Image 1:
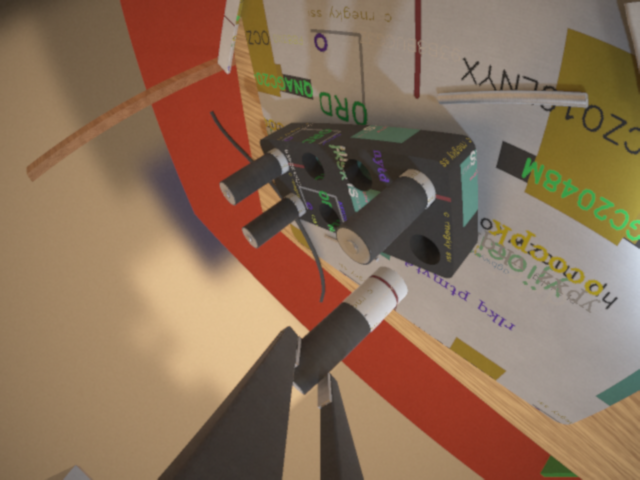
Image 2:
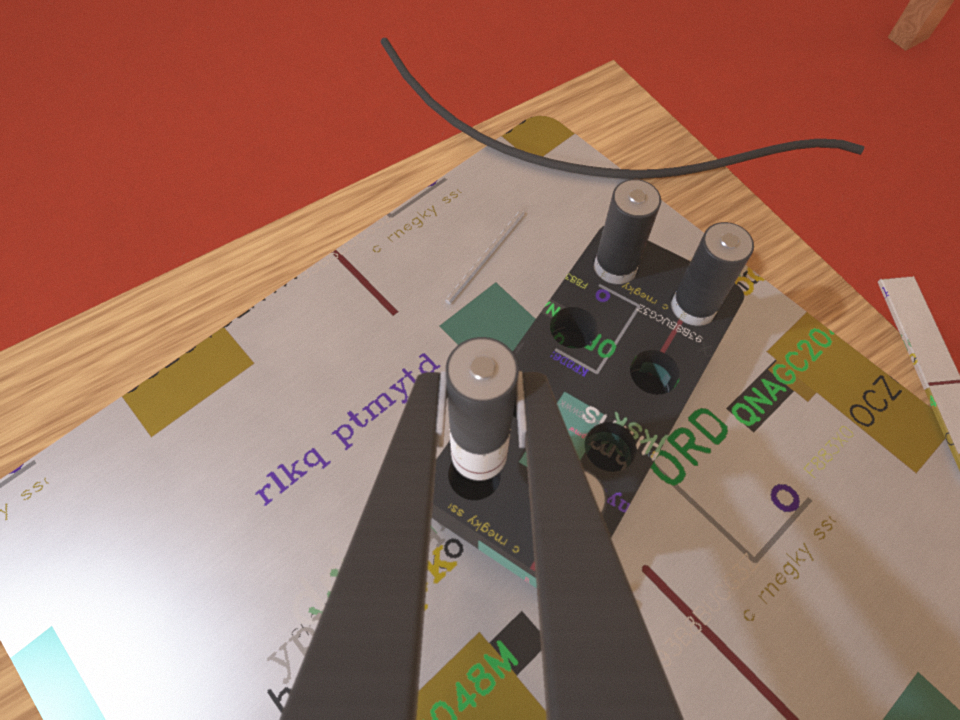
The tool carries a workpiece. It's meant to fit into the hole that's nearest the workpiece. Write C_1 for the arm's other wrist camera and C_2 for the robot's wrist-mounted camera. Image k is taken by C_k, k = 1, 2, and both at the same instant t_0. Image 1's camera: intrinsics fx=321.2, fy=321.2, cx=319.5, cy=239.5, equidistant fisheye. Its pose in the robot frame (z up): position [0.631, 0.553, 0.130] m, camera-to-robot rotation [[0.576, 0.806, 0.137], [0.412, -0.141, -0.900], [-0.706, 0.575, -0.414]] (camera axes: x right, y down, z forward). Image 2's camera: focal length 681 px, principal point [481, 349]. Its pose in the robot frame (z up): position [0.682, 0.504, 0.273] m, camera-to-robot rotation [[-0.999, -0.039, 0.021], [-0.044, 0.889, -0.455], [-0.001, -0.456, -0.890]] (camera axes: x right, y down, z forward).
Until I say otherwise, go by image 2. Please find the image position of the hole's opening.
[474, 474]
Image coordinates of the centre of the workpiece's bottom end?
[479, 453]
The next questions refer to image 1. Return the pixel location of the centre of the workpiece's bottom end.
[392, 281]
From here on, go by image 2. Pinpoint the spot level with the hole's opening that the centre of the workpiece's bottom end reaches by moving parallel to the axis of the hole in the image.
[479, 477]
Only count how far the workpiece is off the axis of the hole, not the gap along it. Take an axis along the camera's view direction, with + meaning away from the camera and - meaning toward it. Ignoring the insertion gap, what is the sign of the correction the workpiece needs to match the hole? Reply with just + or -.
+
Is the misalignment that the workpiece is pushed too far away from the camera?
No
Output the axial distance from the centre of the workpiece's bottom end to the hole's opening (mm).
27.5 mm
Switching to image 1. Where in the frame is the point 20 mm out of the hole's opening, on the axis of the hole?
[402, 274]
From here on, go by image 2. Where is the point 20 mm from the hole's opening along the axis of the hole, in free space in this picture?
[474, 457]
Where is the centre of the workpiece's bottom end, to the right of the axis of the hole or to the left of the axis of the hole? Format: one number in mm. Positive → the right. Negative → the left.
1.8
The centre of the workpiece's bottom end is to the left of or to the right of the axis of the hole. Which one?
right
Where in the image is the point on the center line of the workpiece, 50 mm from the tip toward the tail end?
[481, 393]
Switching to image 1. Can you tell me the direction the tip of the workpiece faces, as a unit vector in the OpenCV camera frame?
[0.72, -0.56, 0.41]
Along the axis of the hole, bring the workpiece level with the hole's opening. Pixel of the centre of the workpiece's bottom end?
[424, 246]
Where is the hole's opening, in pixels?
[424, 250]
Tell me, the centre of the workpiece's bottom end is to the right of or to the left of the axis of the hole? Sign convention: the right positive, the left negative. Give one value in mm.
-1.3
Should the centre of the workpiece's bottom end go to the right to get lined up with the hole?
yes
